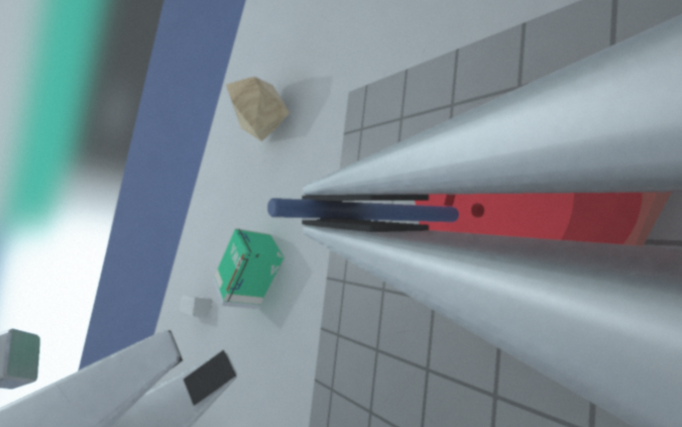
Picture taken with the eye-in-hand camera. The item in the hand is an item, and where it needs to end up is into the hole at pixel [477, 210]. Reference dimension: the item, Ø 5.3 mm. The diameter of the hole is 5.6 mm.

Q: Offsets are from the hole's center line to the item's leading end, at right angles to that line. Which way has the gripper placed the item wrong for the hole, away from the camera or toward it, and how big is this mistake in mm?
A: Toward the camera, 8.7 mm.

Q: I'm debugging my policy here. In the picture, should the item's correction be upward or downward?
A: Upward

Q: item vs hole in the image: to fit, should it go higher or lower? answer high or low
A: high

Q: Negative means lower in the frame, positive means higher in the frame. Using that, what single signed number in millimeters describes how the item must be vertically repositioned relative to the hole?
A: +1.4 mm

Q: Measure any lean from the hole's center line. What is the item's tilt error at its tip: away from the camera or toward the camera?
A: The tip is off by 4.7° away from the camera.

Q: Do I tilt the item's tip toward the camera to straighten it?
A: Yes.

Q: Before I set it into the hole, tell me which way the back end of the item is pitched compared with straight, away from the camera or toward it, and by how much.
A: Toward the camera by 4.7°

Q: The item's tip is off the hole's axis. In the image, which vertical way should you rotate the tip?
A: Up

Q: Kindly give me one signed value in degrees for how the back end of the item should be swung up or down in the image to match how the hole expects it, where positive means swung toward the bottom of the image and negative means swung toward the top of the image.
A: +1.8°

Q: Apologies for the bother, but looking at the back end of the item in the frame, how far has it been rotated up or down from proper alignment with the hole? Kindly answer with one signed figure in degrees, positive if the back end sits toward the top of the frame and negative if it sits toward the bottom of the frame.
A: +1.8°
